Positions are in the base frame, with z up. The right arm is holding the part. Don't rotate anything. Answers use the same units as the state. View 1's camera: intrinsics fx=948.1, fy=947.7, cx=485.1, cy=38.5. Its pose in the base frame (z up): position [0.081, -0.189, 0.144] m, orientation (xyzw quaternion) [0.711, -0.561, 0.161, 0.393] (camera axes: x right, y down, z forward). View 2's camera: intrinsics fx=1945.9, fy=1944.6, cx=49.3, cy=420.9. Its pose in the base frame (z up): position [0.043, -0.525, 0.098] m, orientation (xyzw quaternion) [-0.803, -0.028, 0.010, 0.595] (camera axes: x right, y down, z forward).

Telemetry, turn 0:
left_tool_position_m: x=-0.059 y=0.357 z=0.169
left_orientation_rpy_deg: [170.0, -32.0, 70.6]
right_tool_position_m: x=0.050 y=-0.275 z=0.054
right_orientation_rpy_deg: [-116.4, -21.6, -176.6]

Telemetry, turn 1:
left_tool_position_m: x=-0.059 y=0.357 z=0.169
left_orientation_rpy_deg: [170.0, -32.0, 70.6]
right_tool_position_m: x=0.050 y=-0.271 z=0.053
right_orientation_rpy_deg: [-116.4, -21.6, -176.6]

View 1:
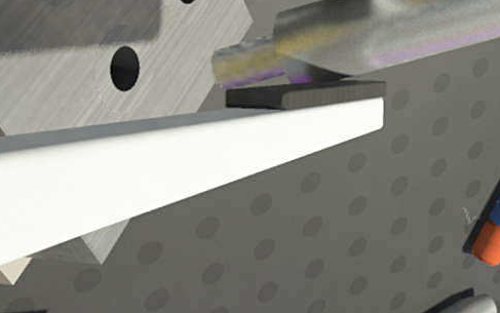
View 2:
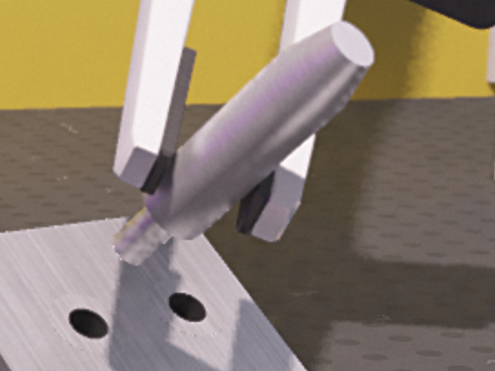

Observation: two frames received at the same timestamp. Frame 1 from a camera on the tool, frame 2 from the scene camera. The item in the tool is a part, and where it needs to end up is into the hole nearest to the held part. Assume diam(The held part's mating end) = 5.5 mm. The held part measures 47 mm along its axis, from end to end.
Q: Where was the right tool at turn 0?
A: x=0.050 y=-0.275 z=0.054
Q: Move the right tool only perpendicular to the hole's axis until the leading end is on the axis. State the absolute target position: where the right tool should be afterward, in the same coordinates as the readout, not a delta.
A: x=0.050 y=-0.271 z=0.053
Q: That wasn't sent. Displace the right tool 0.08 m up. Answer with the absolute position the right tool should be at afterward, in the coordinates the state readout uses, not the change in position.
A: x=0.050 y=-0.271 z=0.133
